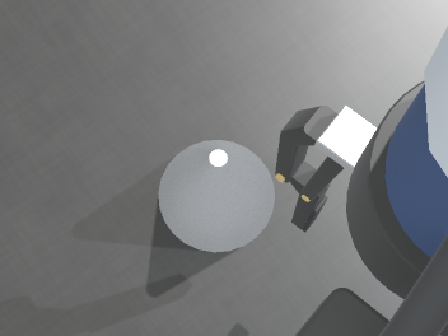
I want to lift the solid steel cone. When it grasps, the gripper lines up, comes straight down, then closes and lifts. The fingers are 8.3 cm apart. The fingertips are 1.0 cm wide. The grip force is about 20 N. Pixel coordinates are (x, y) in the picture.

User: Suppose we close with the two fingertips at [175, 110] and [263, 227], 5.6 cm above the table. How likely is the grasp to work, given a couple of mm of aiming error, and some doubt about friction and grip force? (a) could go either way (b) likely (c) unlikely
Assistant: a
